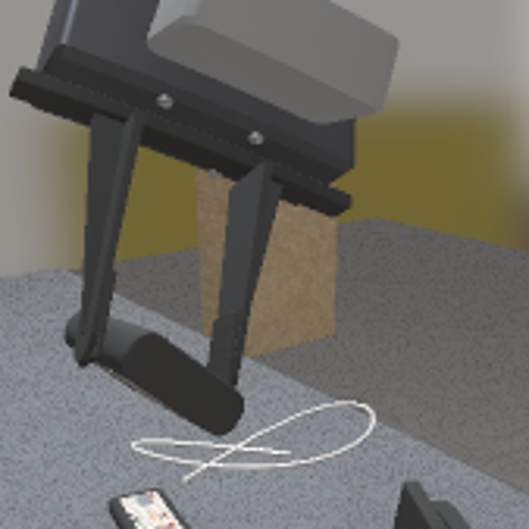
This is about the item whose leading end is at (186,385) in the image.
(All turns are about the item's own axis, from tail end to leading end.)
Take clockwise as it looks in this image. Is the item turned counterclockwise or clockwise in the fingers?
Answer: clockwise
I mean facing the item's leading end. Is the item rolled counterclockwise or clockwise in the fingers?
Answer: clockwise
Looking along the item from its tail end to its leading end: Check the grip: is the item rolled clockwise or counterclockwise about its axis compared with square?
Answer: counterclockwise
